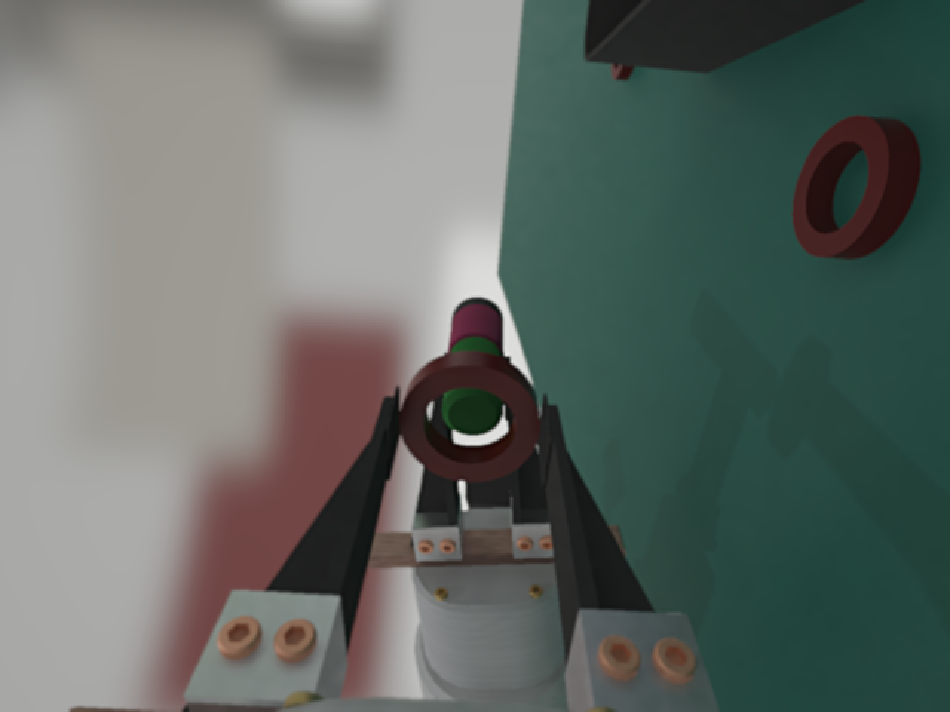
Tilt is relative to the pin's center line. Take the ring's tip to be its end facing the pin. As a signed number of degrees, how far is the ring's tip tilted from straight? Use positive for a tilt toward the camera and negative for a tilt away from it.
-2°
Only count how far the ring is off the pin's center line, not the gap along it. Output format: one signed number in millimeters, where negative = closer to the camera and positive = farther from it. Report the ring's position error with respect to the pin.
-7
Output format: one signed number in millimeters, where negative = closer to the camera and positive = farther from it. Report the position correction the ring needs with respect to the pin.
7
